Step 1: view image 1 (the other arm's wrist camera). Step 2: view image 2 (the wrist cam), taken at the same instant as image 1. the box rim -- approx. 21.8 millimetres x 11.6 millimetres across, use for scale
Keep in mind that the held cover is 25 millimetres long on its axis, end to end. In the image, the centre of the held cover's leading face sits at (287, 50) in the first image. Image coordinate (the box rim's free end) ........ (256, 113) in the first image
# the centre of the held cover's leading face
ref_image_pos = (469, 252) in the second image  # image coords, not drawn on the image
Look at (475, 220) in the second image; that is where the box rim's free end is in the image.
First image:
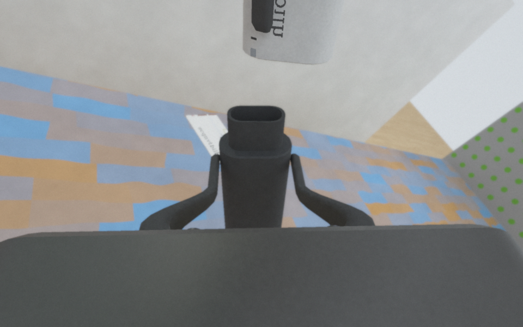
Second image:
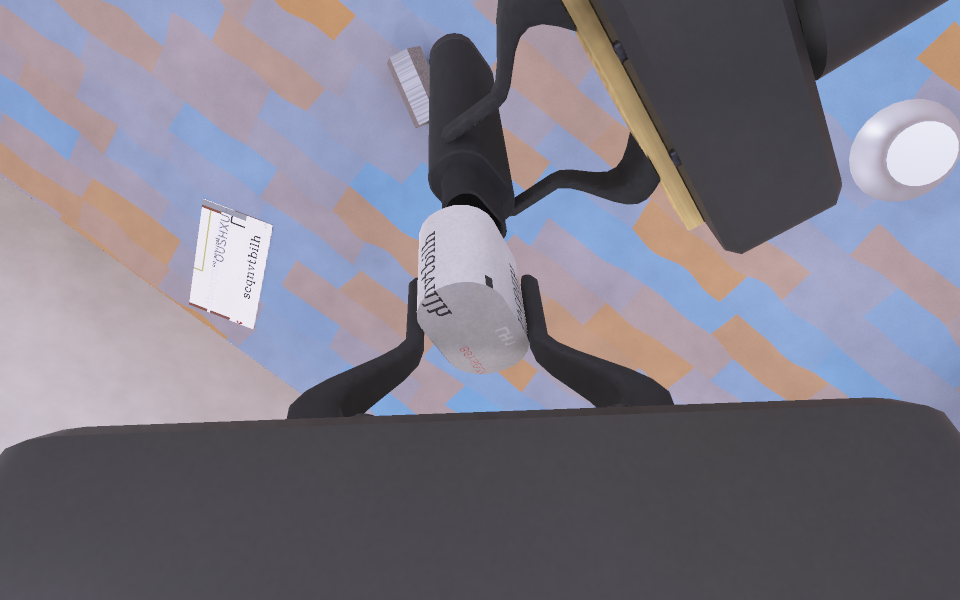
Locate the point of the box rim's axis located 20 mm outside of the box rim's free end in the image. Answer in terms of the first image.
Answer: (257, 61)
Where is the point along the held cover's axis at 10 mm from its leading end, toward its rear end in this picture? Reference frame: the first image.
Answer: (291, 16)
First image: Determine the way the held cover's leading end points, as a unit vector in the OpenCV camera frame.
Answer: [-0.05, 0.74, 0.67]
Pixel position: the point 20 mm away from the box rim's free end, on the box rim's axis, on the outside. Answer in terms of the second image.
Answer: (479, 267)
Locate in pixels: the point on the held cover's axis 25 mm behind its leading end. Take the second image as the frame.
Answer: (474, 330)
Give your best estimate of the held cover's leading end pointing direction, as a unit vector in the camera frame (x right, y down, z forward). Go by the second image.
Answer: [-0.06, -0.69, 0.72]
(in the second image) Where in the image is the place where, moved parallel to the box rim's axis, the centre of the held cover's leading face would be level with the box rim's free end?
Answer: (464, 192)
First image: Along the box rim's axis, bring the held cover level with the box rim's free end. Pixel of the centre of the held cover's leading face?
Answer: (281, 118)
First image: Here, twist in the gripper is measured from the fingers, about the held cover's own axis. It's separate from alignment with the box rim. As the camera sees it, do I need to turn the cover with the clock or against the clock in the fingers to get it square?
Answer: with
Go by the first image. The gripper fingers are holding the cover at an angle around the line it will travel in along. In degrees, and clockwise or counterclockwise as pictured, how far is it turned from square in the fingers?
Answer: 26.2 degrees, counterclockwise
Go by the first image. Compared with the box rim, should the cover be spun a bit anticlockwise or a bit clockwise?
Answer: anticlockwise
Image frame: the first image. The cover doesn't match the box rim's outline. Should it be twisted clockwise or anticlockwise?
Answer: anticlockwise
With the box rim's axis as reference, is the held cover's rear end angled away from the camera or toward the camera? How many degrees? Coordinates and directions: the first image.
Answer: Toward, 0.6 deg
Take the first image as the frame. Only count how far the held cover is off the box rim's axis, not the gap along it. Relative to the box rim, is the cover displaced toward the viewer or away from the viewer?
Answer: Toward the viewer
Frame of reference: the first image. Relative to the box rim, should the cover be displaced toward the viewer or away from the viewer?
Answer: Away from the viewer
